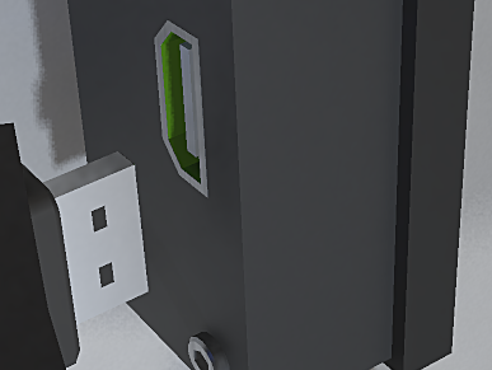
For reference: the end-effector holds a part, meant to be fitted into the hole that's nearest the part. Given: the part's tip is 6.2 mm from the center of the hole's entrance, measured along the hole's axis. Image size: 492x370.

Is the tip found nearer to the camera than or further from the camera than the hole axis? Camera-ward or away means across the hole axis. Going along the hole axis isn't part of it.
further
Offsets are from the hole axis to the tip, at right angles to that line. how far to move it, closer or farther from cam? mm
closer, 5.9 mm
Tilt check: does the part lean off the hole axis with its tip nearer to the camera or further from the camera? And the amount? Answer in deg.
0°
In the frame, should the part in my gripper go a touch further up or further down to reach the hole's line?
up
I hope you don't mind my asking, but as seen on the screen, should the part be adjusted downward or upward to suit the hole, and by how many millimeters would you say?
Upward, 7.4 mm
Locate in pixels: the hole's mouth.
(180, 104)
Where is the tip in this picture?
(130, 216)
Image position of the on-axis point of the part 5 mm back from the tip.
(82, 237)
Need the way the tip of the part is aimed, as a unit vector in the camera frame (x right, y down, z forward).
[0.89, -0.32, 0.33]
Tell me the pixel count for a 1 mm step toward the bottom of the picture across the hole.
11.3
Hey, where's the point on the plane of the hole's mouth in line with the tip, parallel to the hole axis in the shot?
(187, 191)
